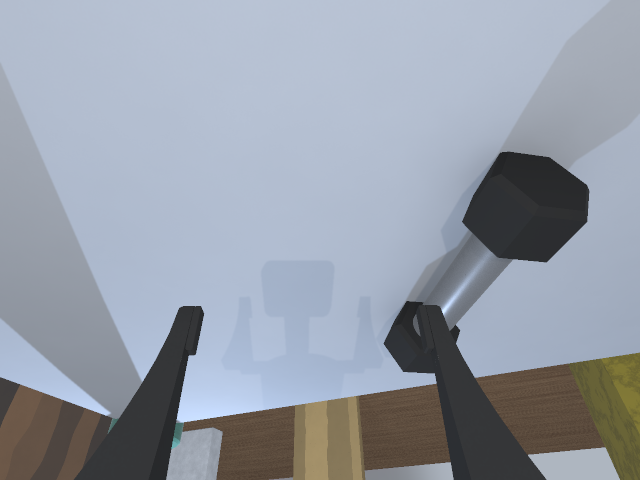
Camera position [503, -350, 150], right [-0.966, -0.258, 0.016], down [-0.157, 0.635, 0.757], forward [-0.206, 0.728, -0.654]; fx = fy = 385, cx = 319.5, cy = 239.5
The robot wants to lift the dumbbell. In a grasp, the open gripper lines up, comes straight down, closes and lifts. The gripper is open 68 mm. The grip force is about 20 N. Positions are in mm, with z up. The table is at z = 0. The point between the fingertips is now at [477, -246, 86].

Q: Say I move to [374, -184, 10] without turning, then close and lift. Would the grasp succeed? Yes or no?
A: Yes
